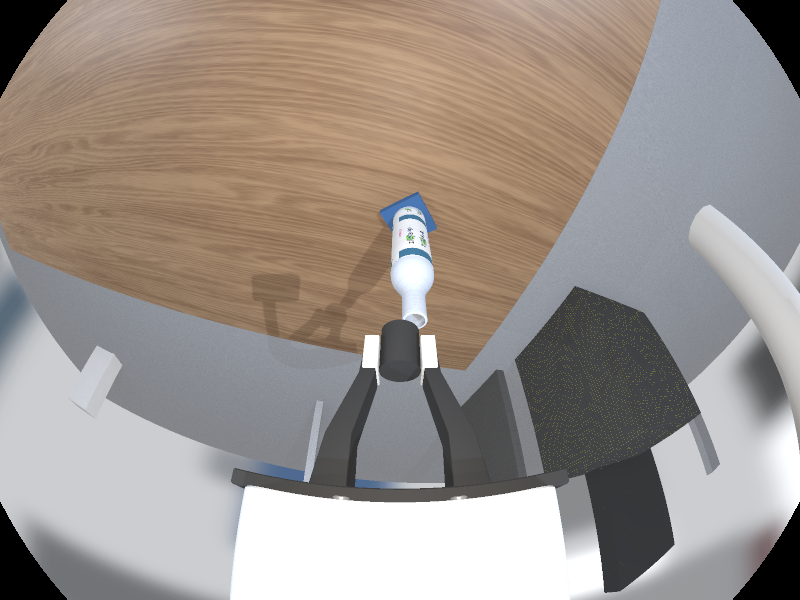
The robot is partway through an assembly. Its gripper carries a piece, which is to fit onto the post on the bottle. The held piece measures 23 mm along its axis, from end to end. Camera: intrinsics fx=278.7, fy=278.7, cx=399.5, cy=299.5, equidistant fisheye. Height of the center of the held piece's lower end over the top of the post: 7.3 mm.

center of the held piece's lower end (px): (400, 331)
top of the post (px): (414, 321)
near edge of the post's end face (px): (414, 312)
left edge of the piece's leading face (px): (381, 332)
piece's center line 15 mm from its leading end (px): (400, 356)
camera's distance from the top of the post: 14.4 cm
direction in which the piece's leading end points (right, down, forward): [0.01, -0.69, 0.72]
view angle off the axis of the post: 46°
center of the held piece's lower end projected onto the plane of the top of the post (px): (400, 321)
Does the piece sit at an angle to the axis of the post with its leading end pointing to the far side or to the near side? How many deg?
near side, 2°
